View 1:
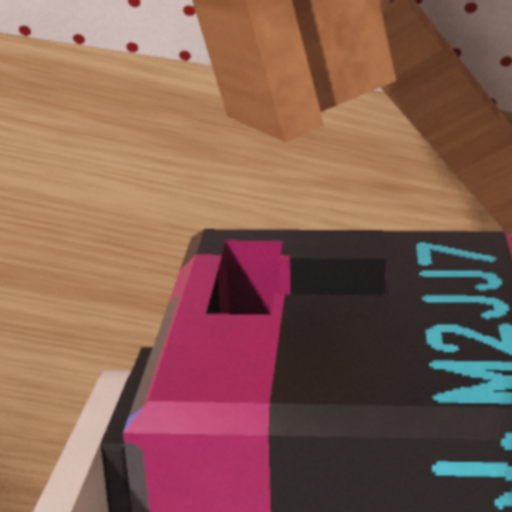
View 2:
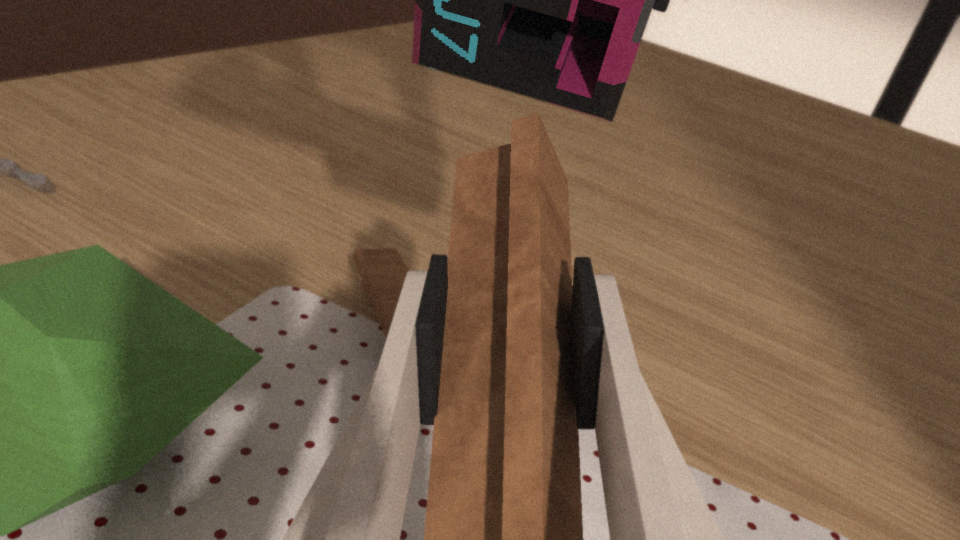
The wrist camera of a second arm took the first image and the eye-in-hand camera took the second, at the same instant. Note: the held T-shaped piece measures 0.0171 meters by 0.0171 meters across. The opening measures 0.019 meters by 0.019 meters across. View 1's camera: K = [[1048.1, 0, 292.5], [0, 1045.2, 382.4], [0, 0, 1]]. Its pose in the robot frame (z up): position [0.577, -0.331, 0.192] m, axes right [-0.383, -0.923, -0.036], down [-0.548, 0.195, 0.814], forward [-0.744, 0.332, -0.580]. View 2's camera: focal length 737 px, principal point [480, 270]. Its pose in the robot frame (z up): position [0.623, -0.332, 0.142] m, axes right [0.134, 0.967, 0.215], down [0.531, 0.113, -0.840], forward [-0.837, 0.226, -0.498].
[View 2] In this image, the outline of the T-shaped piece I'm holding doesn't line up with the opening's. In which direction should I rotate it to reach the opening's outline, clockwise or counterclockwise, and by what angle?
Clockwise, 28.9°.
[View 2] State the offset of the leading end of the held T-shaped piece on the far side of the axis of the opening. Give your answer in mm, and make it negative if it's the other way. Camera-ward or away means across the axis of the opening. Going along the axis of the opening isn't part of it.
16.3
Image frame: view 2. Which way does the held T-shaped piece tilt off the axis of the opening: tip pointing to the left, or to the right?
left
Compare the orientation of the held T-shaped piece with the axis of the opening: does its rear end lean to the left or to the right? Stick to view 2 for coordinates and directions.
right
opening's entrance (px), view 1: [301, 275]
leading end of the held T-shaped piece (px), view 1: [318, 102]
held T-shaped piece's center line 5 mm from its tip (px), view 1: [308, 60]
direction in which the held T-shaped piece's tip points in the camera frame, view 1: [0.26, 0.82, 0.50]
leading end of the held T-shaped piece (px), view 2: [508, 160]
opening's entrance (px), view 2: [552, 40]
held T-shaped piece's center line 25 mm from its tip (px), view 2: [505, 269]
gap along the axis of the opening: 14.7 mm
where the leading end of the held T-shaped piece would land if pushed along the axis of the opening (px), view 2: [528, 109]
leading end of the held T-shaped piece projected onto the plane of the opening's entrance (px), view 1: [319, 219]
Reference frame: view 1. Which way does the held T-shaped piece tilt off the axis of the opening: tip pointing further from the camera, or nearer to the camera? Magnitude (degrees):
0.3° further
